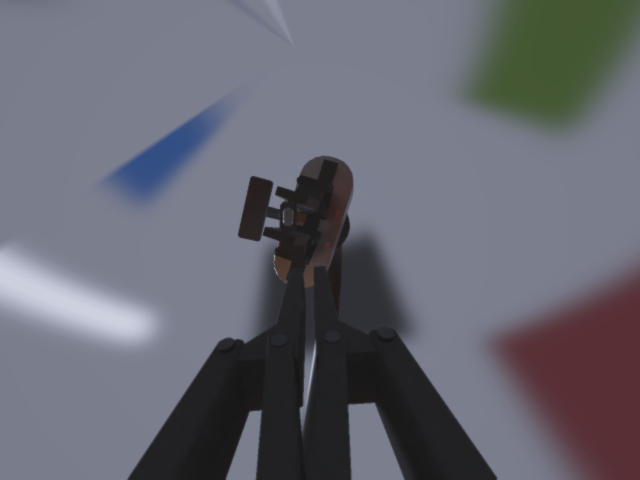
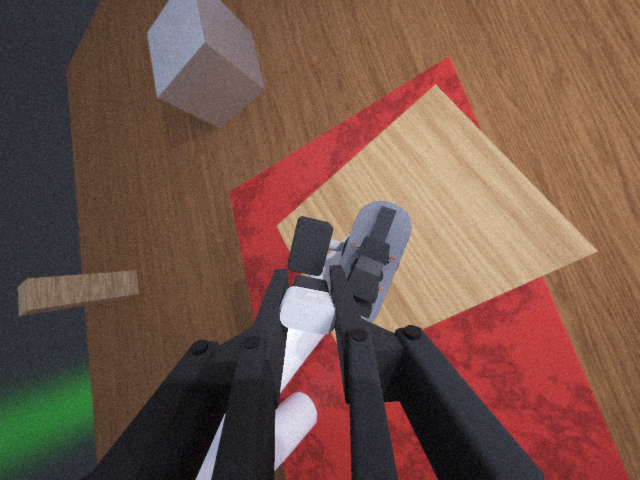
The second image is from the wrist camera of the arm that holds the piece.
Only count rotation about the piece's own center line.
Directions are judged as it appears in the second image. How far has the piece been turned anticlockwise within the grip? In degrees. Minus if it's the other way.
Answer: -15
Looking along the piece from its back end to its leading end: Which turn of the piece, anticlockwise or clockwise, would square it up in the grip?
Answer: Anticlockwise
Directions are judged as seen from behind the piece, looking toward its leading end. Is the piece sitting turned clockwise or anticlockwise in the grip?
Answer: Clockwise
